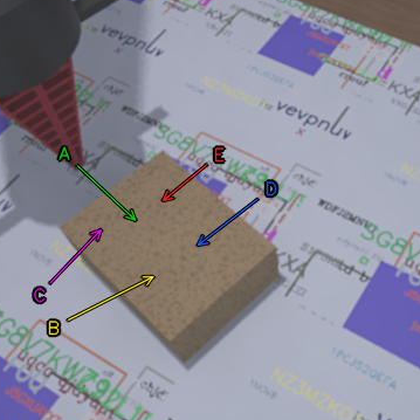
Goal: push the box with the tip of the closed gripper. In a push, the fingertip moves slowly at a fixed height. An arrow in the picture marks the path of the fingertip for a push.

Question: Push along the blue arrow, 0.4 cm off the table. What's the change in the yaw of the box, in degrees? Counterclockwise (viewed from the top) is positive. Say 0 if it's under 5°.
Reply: 0
